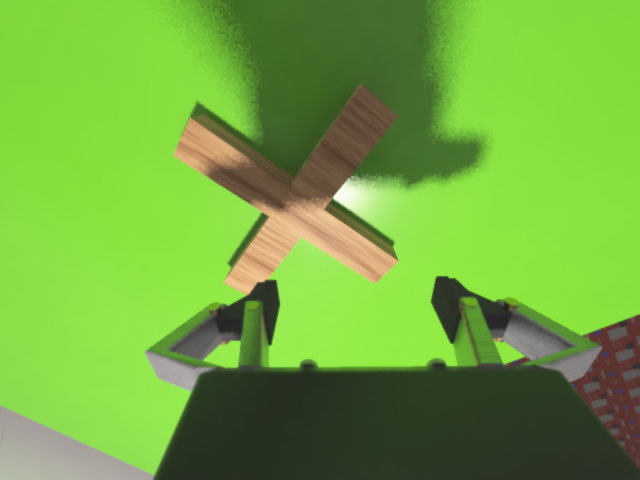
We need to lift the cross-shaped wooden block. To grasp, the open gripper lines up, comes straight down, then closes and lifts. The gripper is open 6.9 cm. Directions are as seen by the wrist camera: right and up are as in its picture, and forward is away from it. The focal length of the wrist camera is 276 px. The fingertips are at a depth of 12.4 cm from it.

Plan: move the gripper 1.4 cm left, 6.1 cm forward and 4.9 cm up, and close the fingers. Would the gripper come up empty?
Yes
